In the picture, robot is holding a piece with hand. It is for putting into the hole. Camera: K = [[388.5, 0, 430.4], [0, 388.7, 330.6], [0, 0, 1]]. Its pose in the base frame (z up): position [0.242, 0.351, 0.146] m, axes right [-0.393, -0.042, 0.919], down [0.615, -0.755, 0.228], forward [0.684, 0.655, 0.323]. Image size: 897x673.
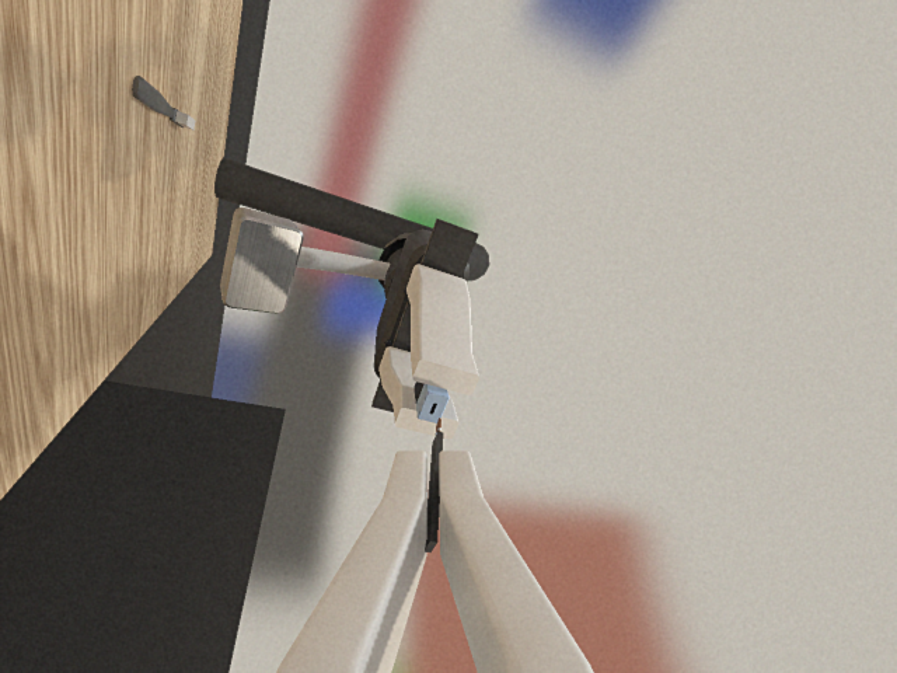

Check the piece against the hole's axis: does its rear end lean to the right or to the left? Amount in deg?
left, 12 deg
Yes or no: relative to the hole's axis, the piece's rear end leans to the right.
no
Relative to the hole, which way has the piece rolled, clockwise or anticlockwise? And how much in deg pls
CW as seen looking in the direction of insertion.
Can't tell exactly from this view: probably between 1 deg anticlockwise and 33 deg anticlockwise. I'd look again from closer, or from another side.
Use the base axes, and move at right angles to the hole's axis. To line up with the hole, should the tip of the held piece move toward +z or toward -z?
-z
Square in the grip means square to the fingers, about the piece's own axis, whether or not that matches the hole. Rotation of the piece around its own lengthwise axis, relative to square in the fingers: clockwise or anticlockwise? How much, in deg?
Hard to tell from this view: somewhere between 42 deg clockwise and 10 deg clockwise. A closer look or another angle would help.
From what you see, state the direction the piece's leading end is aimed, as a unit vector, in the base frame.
[0.13, 0.98, 0.18]
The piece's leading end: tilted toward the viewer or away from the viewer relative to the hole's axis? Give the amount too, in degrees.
toward, 14 deg
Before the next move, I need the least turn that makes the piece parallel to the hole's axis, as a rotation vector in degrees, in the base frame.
[-2, 4, -18]
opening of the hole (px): (433, 408)
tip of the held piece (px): (439, 420)
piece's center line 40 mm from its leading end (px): (431, 539)
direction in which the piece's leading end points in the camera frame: [0.07, -0.62, 0.78]
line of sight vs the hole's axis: 34 deg
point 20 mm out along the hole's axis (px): (439, 444)
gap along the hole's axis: 6.4 mm
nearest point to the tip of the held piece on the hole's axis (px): (435, 419)
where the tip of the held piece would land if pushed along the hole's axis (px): (436, 409)
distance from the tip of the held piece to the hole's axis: 1.4 mm
